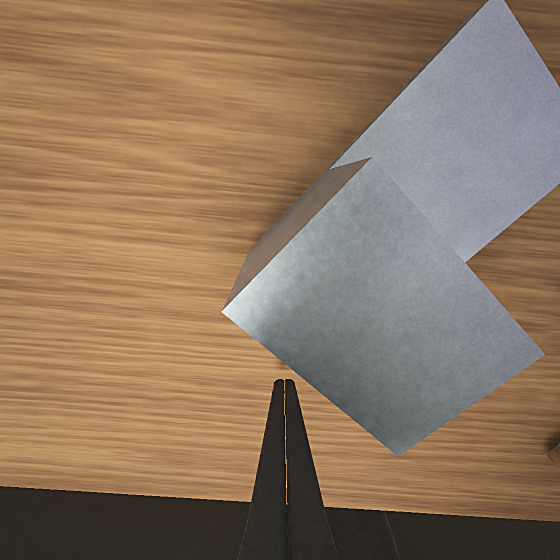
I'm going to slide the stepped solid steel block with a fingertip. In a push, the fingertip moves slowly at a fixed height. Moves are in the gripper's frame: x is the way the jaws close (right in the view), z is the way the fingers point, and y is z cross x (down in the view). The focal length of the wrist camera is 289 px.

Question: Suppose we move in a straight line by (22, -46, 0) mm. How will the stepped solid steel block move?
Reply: It slides along with almost no turn.

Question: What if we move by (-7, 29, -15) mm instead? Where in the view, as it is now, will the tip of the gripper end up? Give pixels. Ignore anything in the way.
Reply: (270, 461)

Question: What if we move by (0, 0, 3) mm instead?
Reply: (284, 378)

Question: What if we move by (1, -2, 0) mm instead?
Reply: (287, 377)
